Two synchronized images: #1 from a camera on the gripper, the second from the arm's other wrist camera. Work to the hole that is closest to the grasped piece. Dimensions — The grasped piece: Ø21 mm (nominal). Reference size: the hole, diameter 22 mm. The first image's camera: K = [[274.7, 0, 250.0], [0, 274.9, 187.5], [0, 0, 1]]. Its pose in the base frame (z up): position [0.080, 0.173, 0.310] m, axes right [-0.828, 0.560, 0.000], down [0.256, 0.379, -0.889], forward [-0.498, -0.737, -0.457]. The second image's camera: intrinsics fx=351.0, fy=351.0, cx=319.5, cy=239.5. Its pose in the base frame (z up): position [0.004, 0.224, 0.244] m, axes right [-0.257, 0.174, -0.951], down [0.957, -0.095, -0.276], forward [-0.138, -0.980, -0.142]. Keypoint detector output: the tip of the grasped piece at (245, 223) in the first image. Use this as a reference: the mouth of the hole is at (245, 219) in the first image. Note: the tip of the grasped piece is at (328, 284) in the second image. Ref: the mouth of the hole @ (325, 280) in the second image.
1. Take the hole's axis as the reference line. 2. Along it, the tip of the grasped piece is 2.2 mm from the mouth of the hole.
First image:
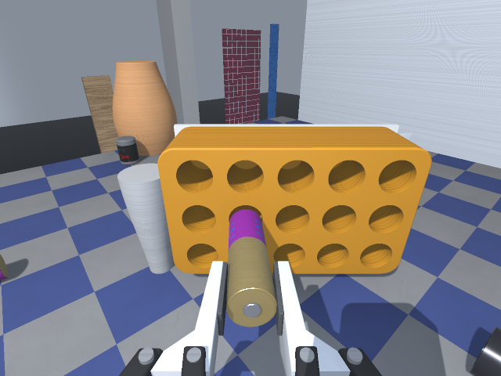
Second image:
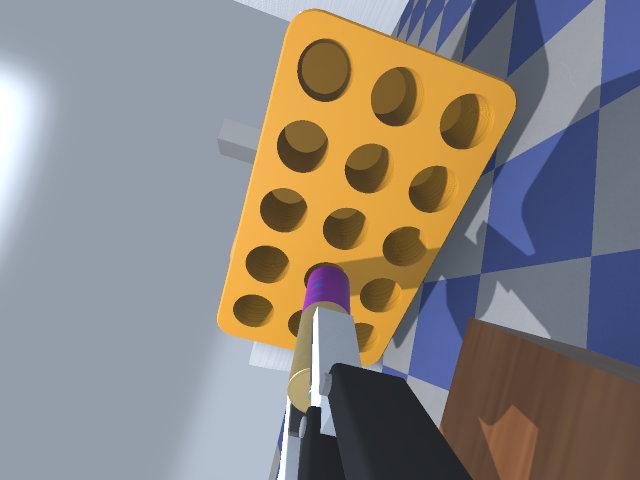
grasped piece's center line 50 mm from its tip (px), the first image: (249, 275)
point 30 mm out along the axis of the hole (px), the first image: (244, 250)
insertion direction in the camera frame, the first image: [0.00, -0.46, 0.89]
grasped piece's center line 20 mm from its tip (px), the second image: (326, 306)
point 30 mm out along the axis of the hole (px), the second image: (326, 319)
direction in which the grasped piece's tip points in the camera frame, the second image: [0.07, -0.38, 0.92]
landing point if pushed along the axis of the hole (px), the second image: (328, 281)
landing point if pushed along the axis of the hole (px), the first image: (245, 221)

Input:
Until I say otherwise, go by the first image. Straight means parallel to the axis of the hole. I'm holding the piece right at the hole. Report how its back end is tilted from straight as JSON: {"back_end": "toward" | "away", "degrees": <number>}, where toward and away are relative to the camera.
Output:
{"back_end": "toward", "degrees": 5}

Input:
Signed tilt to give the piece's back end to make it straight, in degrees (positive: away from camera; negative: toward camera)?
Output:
+5°

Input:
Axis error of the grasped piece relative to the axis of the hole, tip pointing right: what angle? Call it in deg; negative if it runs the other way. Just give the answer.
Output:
-3

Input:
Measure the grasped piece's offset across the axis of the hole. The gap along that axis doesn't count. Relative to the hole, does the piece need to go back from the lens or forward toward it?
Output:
Forward toward the lens, 1.6 mm.
